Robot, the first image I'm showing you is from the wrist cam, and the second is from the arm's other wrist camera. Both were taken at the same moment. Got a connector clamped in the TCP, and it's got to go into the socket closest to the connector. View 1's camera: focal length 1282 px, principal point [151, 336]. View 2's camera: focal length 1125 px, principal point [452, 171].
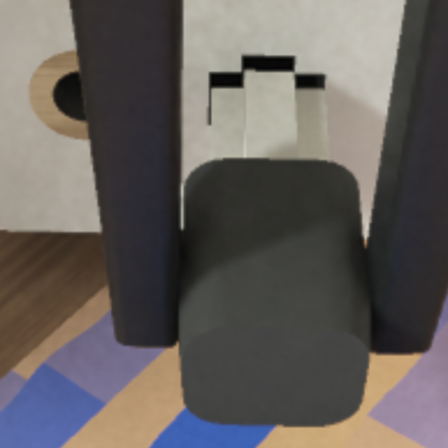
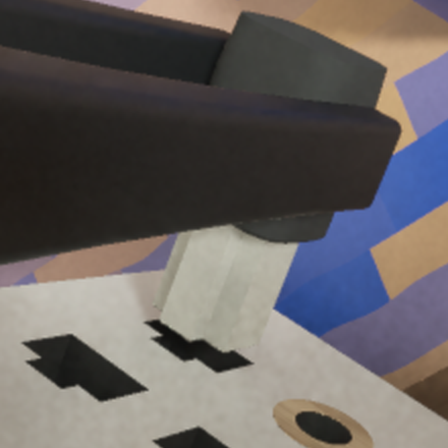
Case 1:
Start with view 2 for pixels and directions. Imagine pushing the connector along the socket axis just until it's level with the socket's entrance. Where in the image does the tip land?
[198, 343]
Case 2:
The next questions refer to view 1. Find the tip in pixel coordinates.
[266, 112]
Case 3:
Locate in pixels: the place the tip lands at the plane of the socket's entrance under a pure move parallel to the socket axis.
[265, 98]
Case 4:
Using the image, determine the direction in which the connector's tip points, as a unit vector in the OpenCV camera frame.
[0.04, -0.75, 0.66]
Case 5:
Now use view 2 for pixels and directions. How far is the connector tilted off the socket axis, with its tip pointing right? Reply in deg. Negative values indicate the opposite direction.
0
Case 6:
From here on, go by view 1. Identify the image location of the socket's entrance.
[265, 100]
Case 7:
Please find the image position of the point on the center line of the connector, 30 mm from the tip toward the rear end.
[272, 323]
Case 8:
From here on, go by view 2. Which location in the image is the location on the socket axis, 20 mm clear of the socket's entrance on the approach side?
[258, 191]
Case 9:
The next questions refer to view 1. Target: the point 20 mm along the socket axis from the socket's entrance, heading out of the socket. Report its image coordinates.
[268, 230]
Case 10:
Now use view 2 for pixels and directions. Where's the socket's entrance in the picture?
[199, 343]
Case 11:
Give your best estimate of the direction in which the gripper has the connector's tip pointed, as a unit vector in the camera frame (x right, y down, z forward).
[-0.38, 0.91, 0.19]
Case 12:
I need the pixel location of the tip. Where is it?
[204, 326]
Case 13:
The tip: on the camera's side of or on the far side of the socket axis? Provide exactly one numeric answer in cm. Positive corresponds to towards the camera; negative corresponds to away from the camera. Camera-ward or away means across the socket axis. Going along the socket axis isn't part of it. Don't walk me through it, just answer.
+0.01
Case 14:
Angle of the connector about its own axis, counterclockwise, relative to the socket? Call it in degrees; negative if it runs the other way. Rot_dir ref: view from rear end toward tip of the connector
0
